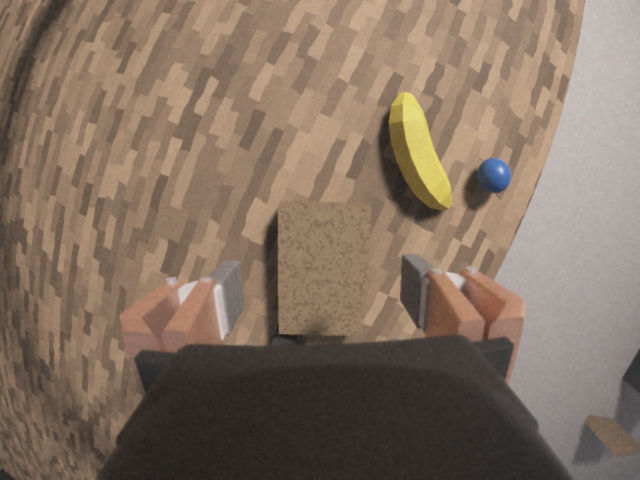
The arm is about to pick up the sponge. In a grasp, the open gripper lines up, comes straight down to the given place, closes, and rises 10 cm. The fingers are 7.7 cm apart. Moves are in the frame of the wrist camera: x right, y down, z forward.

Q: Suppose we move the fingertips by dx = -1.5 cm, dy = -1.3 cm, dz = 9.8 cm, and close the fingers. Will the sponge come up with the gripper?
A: No

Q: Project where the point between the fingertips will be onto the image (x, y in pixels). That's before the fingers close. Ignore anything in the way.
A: [301, 248]
